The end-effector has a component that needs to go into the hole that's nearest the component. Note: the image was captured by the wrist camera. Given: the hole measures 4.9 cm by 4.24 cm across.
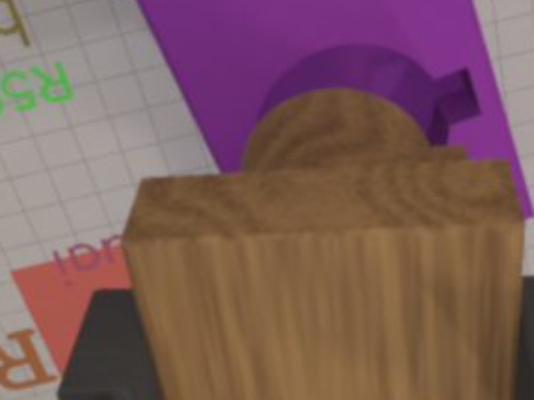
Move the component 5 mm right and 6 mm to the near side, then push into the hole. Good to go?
Not yet. Tilt the component's rear end 8 deg right and 4 deg to the near side, pivoting on its leading end. Turn it 15 deg counterclockwise, as seen from its rear end. Then make that move, and push it straight in.
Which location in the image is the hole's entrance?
(352, 136)
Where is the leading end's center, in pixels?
(337, 172)
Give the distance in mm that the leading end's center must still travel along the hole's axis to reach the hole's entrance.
4 mm
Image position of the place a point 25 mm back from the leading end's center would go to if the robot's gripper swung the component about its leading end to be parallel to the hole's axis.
(352, 234)
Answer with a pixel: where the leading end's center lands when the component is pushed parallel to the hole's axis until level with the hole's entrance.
(335, 165)
